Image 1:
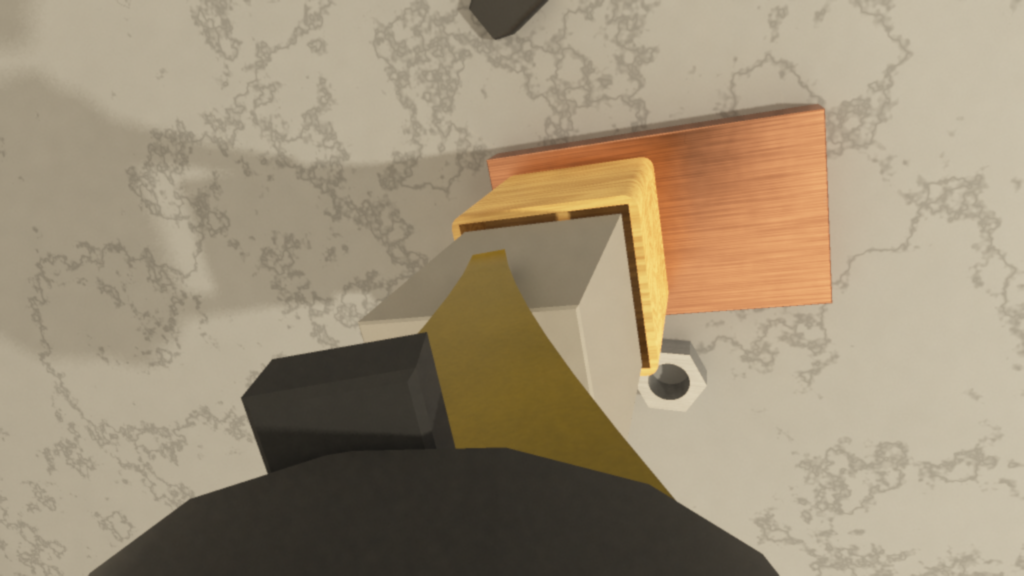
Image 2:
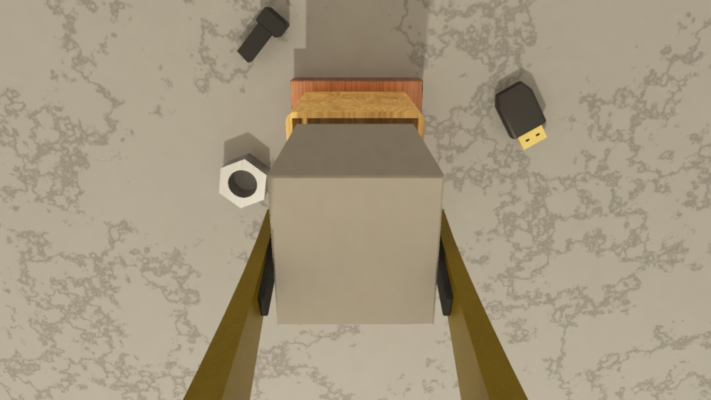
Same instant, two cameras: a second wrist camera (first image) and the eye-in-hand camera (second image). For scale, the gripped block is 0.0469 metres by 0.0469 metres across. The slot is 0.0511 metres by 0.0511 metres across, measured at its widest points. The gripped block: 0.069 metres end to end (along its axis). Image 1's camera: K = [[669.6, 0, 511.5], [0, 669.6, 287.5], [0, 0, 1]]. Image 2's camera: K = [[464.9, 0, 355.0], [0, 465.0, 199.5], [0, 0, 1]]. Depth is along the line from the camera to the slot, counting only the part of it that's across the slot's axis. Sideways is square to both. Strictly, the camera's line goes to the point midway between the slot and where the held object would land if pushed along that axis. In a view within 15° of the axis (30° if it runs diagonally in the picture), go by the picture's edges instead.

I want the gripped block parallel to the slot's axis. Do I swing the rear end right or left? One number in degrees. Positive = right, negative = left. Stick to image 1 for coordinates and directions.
0
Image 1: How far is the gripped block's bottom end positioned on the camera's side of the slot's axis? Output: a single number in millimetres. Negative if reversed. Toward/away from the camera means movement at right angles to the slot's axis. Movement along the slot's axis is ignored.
-0.1
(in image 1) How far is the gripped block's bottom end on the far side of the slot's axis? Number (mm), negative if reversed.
0.1
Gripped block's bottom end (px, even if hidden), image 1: [553, 298]
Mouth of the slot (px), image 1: [554, 296]
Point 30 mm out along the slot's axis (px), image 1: [531, 338]
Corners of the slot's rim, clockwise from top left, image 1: [458, 224], [628, 203], [650, 368], [491, 375]
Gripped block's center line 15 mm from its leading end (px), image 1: [542, 317]
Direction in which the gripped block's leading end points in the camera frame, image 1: [0.26, -0.35, 0.90]
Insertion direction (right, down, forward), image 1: [0.26, -0.35, 0.90]
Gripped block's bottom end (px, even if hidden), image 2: [355, 179]
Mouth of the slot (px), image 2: [355, 178]
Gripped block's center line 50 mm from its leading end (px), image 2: [355, 227]
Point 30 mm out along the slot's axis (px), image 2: [355, 204]
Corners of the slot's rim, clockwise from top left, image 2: [291, 118], [418, 118], [412, 233], [297, 233]
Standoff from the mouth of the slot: 1.2 mm
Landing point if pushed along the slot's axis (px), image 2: [355, 178]
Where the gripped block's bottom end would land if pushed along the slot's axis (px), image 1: [554, 296]
